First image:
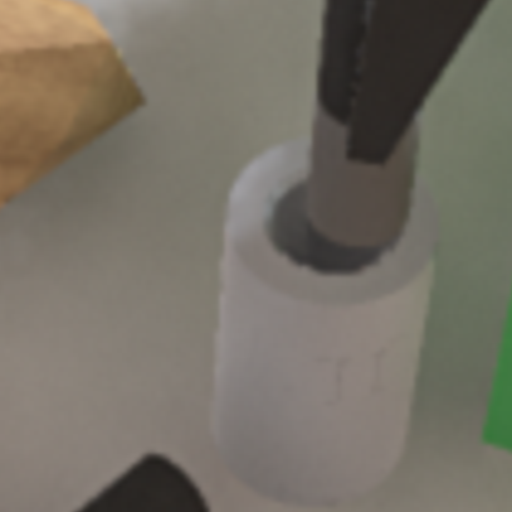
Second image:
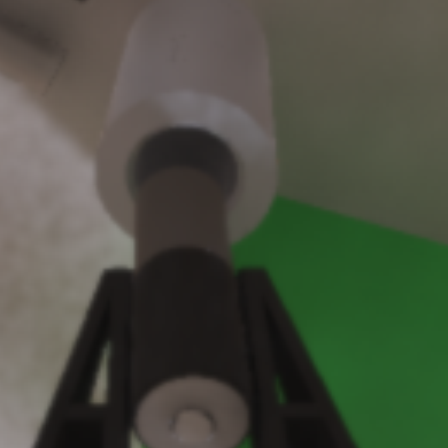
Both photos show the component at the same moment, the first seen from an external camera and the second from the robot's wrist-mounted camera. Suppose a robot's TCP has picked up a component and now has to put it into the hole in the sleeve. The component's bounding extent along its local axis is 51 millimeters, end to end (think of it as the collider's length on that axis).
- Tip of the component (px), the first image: (357, 209)
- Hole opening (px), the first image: (332, 219)
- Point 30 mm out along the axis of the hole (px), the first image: (348, 84)
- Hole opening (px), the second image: (185, 177)
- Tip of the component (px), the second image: (179, 205)
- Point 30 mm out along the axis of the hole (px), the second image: (175, 283)
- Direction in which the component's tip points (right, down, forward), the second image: [-0.02, -0.55, 0.84]
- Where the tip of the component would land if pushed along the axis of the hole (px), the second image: (180, 194)
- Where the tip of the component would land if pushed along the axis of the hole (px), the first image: (355, 224)
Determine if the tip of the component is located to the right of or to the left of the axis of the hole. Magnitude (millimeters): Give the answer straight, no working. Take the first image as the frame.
Right, 3.2 mm
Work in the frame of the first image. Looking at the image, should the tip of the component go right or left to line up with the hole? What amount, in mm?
Left, 3.2 mm
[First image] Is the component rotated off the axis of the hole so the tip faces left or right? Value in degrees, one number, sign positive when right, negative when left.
0.6
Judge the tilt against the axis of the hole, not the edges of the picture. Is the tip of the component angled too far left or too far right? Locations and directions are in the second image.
Too far left
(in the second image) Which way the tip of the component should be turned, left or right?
It should be turned to the right.
